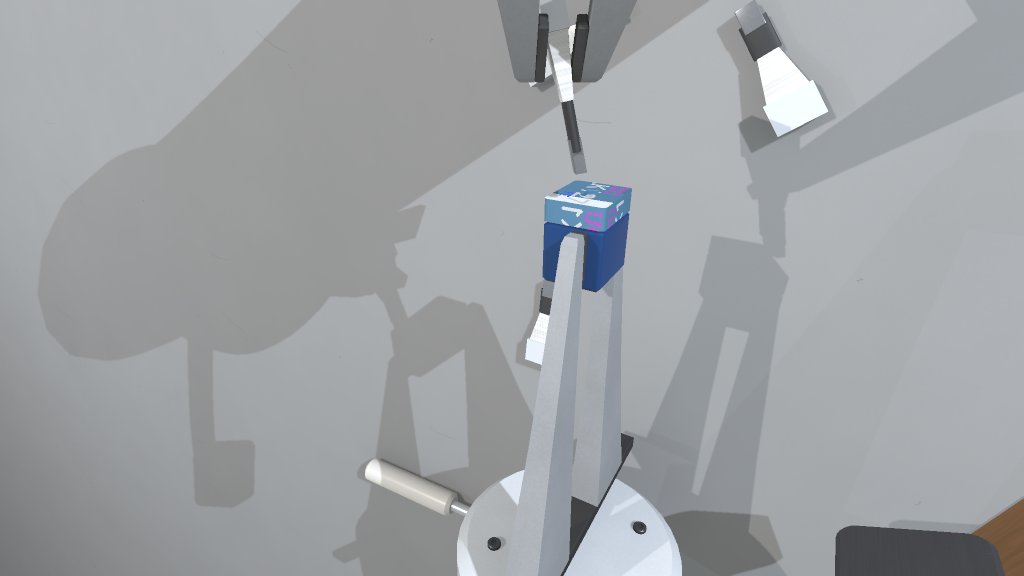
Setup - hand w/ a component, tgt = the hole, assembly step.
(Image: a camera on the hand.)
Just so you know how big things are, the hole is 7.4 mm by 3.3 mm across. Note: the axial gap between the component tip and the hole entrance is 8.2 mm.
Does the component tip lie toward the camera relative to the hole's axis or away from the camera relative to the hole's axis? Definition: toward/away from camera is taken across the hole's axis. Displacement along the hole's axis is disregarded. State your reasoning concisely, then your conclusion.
Tip at x=579, y=172, hole at x=589, y=193
Gap along the axis ≈ 8.2 mm
Pushed straight in, it lands at x=577, y=204
Its miss has a component of 11.7 px toward the camera
Scale that way ≈ 1.1 px/mm
Offset = 11.7 / 1.1 = 10.6 mm
Answer: Toward

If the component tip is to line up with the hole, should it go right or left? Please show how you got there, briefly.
Tip at x=579, y=172, hole at x=589, y=193
Gap along the axis ≈ 8.2 mm
Pushed straight in, it lands at x=577, y=204
Its miss has a component of 11.0 px left
Scale that way ≈ 3.85 px/mm
Offset = 11.0 / 3.85 = 2.9 mm
Answer: Right

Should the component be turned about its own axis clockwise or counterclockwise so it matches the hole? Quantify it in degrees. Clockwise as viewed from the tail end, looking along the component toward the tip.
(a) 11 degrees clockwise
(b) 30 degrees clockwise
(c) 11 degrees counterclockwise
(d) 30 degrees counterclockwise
b

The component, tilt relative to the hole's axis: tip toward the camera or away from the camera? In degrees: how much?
Toward, 6 degrees

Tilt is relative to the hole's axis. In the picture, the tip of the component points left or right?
right

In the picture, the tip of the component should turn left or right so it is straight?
left

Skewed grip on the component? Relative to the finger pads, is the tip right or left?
Right
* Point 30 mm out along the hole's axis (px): x=598, y=73
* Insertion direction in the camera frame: [0.00, 0.90, 0.44]
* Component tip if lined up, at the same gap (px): x=591, y=162
